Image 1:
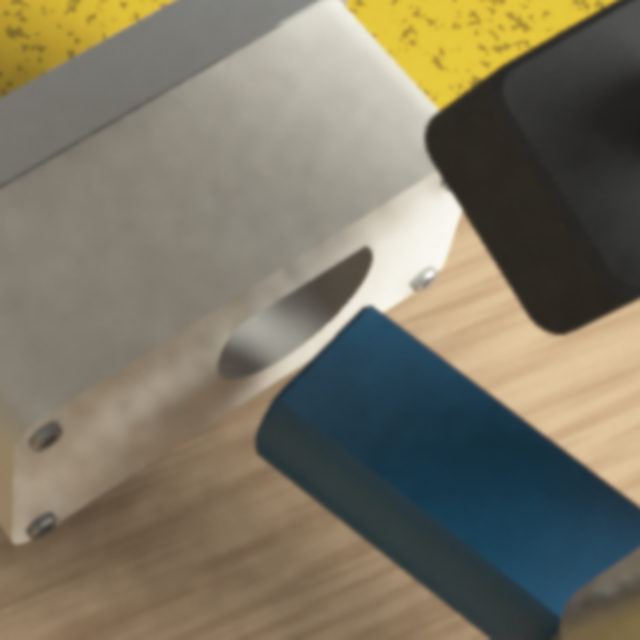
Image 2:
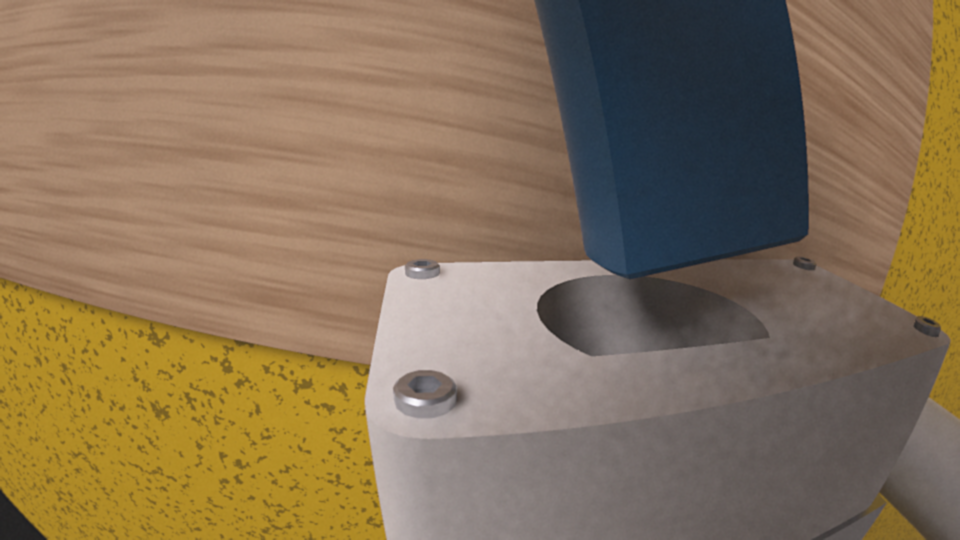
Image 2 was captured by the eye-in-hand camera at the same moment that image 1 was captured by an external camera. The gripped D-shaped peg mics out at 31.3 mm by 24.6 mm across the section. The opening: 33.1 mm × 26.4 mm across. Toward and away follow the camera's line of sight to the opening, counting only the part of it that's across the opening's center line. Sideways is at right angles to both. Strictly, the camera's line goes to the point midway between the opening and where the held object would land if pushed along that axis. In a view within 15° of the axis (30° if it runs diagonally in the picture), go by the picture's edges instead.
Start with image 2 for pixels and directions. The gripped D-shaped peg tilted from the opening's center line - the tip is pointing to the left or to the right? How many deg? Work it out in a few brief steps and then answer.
Tip at (696, 240)
30 mm back along its center line: (663, 14)
If it were straight, that would be at (711, 19)
The difference has a component of 47.4 px to the left
At about 7.71 px/mm, that's 47.4 / 7.71 = 6.1 mm
Its rear end leans asin(6.1 / 30) = 12° that way, so its tip points to the right
So: Right, 12°
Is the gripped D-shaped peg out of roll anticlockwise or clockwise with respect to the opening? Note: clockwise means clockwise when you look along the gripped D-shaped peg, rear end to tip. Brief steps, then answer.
Across its tip, its midline runs from (597, 261) to (780, 223)
Matched to the opening, that would run from (601, 266) to (771, 219)
So it's rolled about 9° clockwise
So: Clockwise
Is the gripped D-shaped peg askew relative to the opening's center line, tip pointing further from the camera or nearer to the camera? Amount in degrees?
Further, 7°
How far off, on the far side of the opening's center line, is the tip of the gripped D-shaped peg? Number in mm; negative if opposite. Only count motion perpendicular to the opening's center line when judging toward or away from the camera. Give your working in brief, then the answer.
Image 2: tip at (696, 240), opening at (655, 314)
Image 1: tip at (309, 375), opening at (296, 312)
Let g be the gap along the axis, d the offset away from image 2's camera, and s the offset to the right in image 2
s ≈ 4.0 mm
In image 2 it looks 10.7 mm out along the axis: 0.93 g + 0.37 d - 0.01 s = 10.7
In image 1 it looks -4.9 mm across the axis (right is positive): -0.83 d - 0.55 s = -4.9
Solving: g = 10.3 mm, d = 3.3 mm
So: 3.3
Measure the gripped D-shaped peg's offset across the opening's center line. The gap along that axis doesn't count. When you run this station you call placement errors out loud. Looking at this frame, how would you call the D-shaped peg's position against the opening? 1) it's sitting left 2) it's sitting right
2
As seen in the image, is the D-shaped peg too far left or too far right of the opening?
Too far right
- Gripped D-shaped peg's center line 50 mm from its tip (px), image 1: (556, 566)
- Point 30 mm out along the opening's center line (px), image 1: (409, 448)
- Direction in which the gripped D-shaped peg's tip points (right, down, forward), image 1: [-0.76, -0.57, 0.31]
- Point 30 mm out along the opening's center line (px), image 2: (680, 88)
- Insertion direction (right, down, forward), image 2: [-0.02, 0.94, 0.33]
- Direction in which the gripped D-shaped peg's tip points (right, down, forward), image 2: [0.22, 0.91, 0.34]
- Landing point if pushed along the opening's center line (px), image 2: (684, 311)
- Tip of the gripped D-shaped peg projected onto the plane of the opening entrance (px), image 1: (271, 329)
